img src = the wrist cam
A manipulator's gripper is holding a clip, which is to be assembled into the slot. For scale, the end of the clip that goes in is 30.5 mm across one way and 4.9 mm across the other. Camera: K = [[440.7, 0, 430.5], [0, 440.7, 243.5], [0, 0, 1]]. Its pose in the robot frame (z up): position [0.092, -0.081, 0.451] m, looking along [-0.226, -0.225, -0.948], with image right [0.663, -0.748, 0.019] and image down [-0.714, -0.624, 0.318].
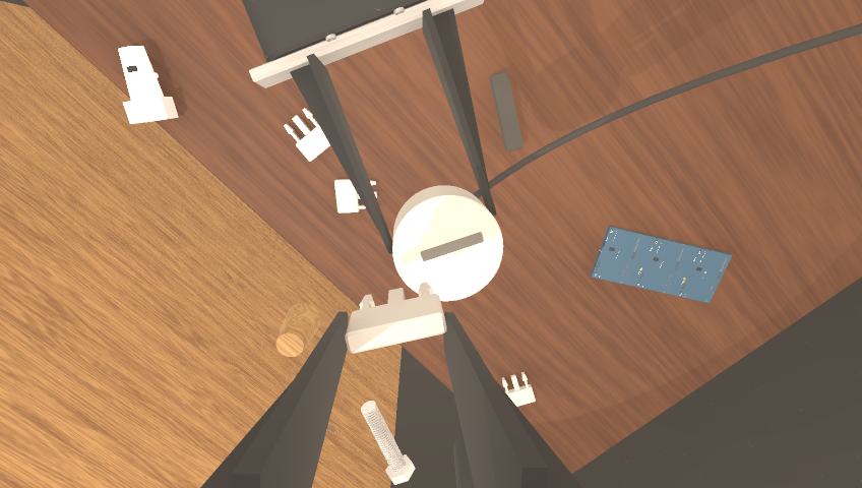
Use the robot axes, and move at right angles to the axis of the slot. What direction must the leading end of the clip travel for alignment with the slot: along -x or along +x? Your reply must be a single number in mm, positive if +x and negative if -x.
27.3
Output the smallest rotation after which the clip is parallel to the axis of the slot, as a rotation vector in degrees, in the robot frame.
[3, -3, 0]
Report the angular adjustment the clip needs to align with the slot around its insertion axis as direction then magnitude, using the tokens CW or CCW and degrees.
CCW 7
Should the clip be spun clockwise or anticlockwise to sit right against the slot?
anticlockwise
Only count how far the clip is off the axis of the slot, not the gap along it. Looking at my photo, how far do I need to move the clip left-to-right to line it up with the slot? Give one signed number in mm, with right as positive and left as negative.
+28.1 mm
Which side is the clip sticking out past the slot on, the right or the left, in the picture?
left
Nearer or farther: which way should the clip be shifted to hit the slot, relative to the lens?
Nearer
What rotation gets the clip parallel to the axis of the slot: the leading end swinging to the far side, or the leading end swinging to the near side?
near side
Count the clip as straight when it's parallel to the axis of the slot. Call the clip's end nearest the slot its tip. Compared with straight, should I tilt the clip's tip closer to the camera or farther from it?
Closer to the camera.
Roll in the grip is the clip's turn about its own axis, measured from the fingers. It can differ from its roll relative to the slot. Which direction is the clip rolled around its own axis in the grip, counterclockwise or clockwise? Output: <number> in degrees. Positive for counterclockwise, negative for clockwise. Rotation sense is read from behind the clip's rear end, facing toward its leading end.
13
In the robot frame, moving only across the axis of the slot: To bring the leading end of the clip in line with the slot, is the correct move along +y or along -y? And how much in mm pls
11.2 mm -y
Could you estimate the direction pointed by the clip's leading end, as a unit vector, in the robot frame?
[-0.11, -0.03, -0.99]
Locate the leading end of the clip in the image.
(397, 293)
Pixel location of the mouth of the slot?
(452, 246)
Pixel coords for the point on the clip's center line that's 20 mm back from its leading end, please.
(396, 310)
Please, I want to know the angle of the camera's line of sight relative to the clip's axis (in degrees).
19
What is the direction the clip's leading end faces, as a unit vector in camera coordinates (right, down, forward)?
[-0.07, -0.22, 0.97]
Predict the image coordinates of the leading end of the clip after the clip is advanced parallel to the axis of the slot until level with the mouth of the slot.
(397, 273)
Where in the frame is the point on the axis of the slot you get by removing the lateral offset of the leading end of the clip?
(458, 263)
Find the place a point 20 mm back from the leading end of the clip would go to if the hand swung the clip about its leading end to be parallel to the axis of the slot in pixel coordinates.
(396, 314)
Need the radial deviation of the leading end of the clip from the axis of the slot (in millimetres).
29.5
